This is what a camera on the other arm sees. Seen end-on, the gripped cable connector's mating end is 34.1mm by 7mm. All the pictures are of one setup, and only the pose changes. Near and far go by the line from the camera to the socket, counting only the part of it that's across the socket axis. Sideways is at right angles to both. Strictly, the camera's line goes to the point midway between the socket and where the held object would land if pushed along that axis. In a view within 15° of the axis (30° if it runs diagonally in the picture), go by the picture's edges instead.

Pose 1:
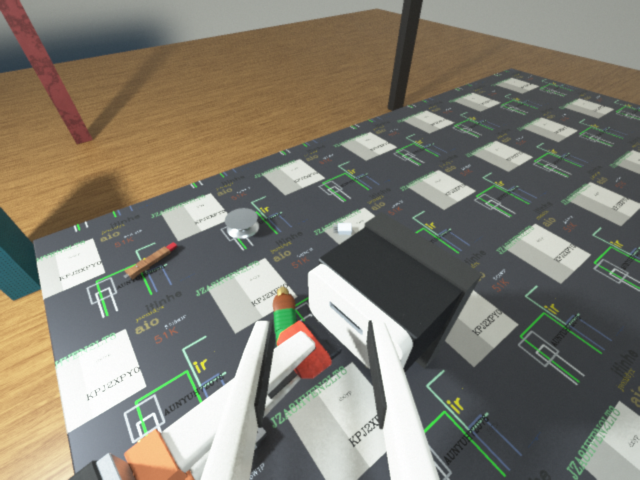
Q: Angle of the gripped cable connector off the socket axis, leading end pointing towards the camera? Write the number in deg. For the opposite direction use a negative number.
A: 2
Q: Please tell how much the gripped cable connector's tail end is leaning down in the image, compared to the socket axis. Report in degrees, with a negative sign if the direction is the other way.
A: -5
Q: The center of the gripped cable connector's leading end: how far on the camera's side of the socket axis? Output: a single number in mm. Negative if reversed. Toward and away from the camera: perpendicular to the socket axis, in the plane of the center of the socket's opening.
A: 3
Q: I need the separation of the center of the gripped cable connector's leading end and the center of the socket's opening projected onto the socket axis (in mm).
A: 21

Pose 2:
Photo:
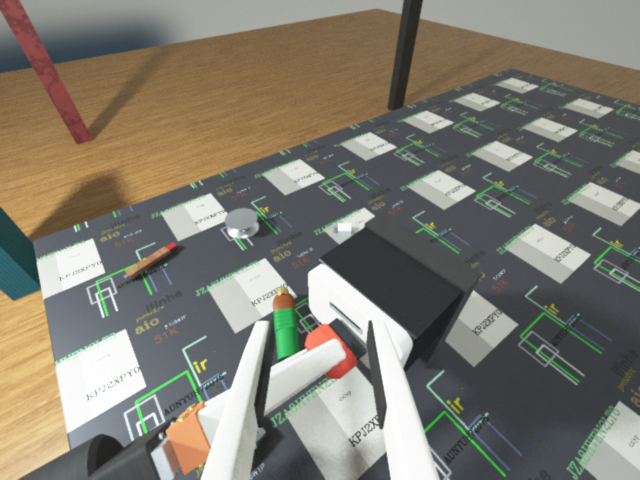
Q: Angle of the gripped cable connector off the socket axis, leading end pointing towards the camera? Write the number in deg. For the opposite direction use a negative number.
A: 7
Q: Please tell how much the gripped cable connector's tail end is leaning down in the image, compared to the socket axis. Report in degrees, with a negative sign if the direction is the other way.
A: -3
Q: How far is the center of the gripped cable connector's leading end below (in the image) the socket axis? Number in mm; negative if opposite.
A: 12
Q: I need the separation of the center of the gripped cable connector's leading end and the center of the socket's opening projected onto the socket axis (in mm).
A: 3

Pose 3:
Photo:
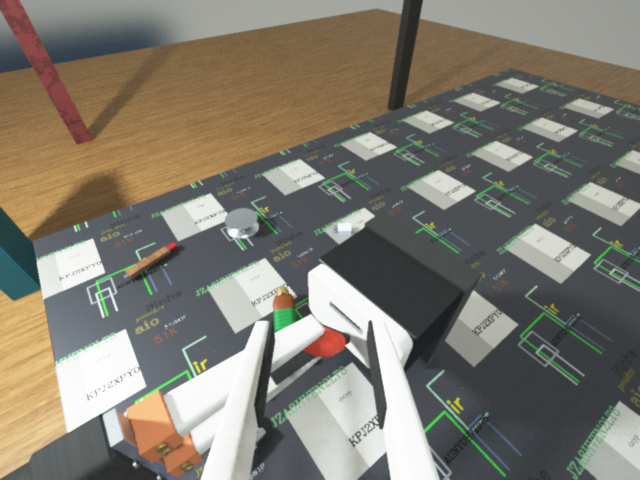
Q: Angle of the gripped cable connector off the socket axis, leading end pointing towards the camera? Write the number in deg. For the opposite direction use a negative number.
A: -33
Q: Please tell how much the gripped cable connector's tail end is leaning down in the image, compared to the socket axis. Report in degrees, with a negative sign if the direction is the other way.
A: -11
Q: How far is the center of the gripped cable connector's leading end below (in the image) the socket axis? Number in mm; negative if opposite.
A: 1
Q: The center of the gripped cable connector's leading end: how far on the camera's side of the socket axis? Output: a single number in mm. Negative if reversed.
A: -3
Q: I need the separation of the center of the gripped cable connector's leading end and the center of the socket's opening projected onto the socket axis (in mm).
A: 15

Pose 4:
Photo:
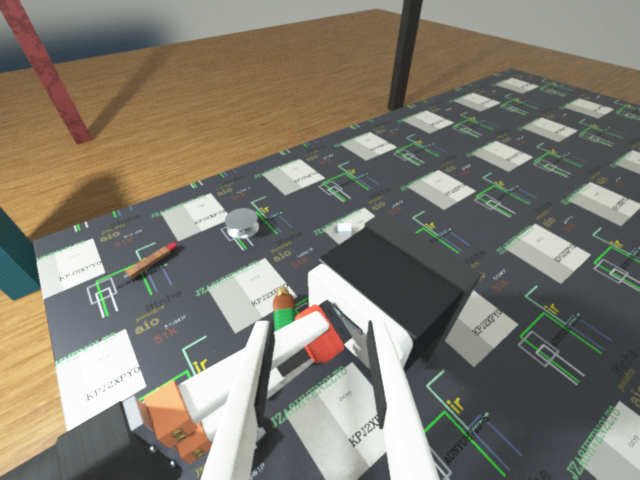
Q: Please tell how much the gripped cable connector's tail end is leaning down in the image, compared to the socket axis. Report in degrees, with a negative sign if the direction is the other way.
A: -3
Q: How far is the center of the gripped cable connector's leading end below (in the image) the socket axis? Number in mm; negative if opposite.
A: -2
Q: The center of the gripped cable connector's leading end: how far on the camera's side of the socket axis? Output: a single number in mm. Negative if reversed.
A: 0
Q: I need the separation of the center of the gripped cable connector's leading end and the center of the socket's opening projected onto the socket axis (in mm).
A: 5

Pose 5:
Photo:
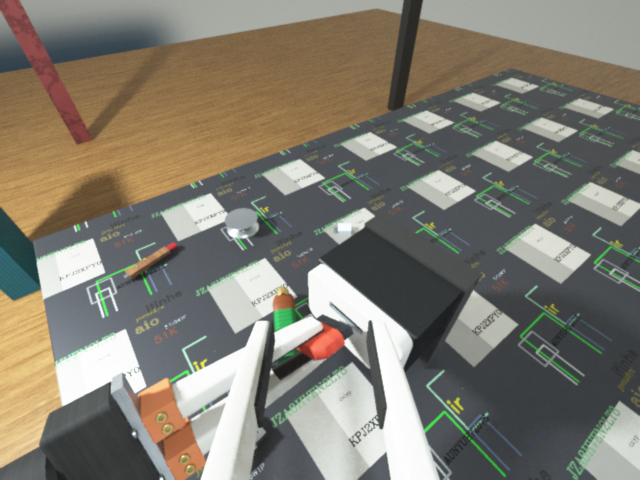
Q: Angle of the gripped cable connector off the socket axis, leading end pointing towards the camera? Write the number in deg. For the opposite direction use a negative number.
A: -4
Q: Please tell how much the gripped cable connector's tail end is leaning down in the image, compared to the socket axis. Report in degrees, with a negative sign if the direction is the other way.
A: -3
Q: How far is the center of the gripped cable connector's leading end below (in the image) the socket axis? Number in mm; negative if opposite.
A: -1
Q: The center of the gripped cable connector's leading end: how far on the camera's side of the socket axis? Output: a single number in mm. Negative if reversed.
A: 3
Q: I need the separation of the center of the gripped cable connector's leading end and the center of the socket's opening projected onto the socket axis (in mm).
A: 9

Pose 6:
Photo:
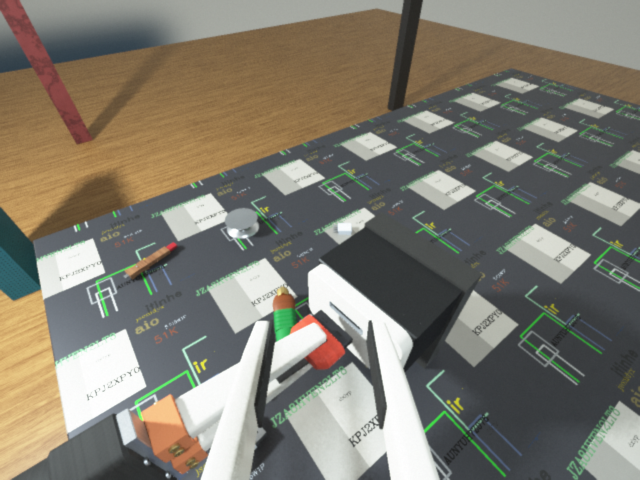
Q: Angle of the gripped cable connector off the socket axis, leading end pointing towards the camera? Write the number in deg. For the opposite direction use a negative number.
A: 0
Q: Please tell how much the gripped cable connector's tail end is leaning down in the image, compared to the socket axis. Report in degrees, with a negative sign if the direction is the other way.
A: 0
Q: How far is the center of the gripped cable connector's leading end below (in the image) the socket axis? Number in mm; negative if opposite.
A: 0
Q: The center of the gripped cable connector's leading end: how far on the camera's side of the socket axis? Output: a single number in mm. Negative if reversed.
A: 0
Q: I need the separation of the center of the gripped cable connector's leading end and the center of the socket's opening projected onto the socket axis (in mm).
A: 10

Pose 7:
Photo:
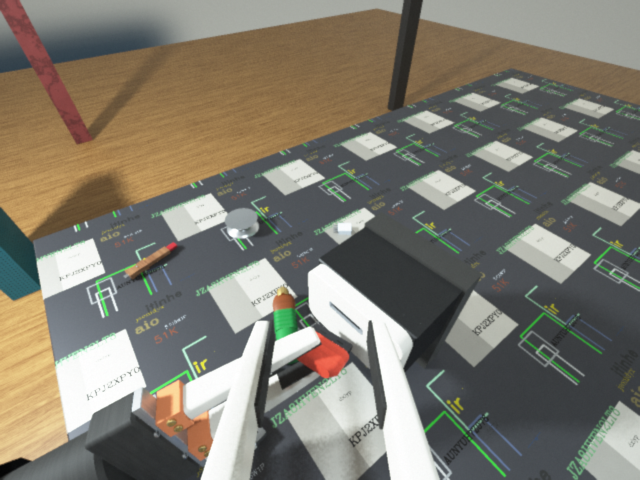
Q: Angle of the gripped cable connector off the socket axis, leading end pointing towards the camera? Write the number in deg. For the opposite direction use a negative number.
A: -19
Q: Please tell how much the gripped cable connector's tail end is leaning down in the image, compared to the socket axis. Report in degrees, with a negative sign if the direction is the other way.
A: 8
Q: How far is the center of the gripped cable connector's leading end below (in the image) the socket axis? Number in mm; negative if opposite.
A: 5
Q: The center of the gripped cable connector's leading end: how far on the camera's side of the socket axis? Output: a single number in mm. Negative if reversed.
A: -18
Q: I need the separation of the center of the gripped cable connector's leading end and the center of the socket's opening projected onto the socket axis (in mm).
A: 10
